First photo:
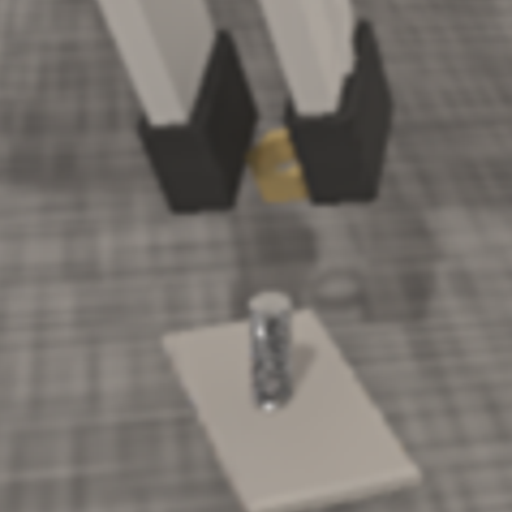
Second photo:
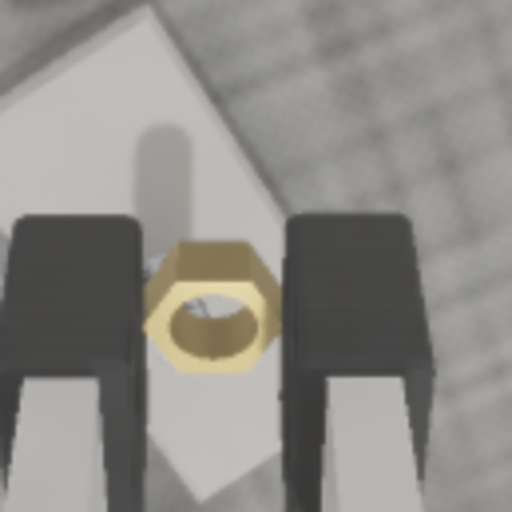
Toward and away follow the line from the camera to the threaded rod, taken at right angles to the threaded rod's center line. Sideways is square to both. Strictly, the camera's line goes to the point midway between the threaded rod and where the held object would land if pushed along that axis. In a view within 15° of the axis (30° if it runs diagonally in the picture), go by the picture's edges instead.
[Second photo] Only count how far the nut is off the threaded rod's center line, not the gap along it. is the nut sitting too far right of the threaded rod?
yes
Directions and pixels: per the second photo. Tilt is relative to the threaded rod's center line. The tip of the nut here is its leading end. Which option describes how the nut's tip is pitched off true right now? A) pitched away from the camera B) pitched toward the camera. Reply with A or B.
B
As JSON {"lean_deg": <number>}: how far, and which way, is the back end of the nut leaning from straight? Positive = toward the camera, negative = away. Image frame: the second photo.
{"lean_deg": -17}
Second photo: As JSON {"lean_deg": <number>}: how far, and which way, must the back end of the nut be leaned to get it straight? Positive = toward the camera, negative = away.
{"lean_deg": 17}
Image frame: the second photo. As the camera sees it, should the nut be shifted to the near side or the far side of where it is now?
the far side
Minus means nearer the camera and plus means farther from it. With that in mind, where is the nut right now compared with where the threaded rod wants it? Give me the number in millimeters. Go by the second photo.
-9.4 mm
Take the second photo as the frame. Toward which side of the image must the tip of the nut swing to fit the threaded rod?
Left
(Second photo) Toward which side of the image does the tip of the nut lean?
Right
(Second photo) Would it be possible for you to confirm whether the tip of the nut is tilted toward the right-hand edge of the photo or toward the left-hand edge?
It is tilted toward the right-hand edge.
